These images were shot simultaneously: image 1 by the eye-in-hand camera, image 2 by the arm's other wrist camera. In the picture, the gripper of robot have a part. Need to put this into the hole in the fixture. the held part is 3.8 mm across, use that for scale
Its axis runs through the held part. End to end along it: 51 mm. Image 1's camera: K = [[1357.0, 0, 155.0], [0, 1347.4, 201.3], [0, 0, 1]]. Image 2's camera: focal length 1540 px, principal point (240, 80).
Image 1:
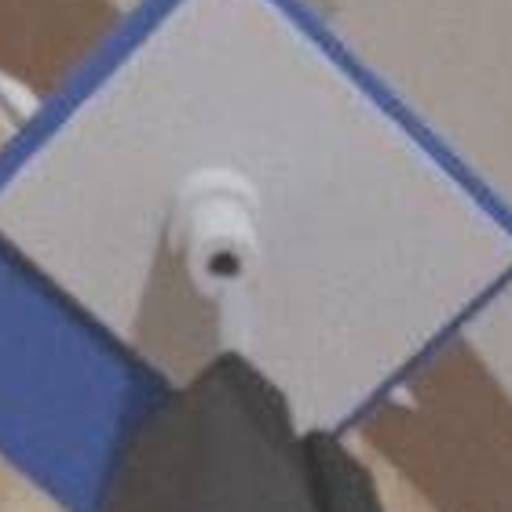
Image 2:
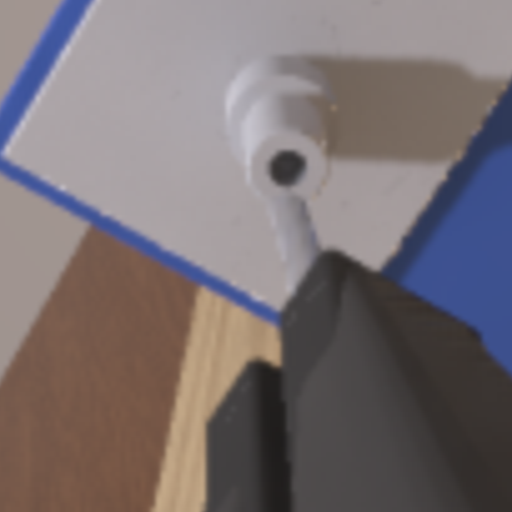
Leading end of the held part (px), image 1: (230, 296)
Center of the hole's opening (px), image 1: (224, 267)
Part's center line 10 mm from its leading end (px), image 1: (233, 334)
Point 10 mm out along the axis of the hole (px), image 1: (229, 295)
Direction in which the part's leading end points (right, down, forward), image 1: [0.02, -0.35, 0.94]
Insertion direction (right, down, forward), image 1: [-0.01, -0.28, 0.96]
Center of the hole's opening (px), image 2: (287, 168)
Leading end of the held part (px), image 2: (287, 208)
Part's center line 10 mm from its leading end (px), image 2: (299, 248)
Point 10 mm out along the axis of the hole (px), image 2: (291, 201)
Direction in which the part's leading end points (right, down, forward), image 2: [-0.09, -0.30, 0.95]
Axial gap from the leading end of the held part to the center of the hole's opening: 11.8 mm
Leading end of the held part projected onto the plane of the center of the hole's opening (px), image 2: (282, 169)
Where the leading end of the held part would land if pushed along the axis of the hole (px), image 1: (224, 263)

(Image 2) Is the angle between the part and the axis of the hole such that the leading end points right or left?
Left

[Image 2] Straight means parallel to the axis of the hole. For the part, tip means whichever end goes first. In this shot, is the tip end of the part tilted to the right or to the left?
It's tilted to the left.
